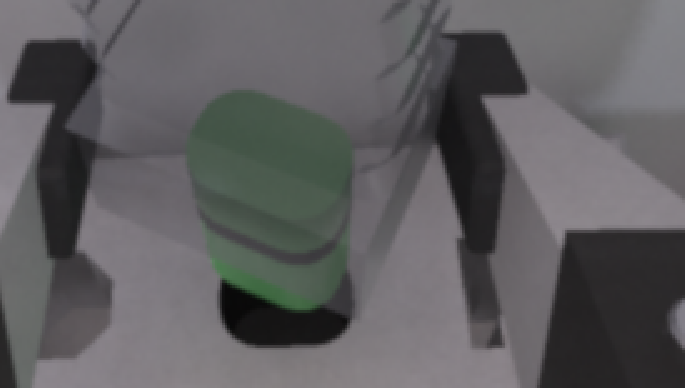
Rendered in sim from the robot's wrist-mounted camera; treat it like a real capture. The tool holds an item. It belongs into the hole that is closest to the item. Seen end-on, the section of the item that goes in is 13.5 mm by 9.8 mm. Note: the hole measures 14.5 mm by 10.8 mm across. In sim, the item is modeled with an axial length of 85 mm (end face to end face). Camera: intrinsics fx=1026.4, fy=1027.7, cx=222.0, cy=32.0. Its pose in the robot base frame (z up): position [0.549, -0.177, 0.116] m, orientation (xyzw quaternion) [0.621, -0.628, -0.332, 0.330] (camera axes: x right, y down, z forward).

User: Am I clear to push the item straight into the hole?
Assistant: No. Turn the item 26° counterclockwise, as seen from its tail end. Then slide it straight in.

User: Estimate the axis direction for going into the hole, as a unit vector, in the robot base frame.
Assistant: [-1.00, -0.07, 0.00]

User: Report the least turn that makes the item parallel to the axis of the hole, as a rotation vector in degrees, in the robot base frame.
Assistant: [0, 0, 0]

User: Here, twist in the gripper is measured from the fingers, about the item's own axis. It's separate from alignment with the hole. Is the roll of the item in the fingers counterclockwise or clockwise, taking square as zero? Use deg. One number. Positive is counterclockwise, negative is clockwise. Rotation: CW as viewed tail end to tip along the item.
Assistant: -26

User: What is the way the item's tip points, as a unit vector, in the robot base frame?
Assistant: [-1.00, -0.07, 0.00]

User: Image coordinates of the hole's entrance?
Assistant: x=286, y=297

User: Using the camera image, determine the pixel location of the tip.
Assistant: x=278, y=253

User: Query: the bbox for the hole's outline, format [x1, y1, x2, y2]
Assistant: [219, 249, 354, 347]

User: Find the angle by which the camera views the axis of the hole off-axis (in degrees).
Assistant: 20

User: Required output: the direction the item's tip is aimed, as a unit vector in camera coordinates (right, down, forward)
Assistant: [0.08, 0.56, 0.82]

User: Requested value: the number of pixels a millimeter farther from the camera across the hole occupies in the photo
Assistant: 9.0

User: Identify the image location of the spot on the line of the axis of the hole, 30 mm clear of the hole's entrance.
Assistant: x=275, y=172

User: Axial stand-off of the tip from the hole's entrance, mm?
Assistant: 11.6 mm

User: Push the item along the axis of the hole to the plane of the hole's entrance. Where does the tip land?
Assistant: x=282, y=294
